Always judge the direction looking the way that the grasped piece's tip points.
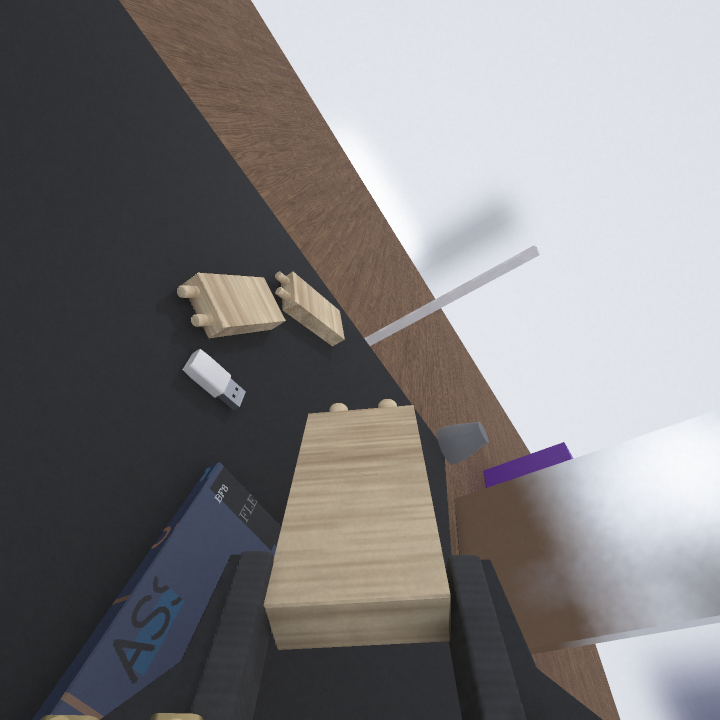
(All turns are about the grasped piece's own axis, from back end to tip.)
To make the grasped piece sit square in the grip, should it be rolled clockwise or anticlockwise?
Clockwise
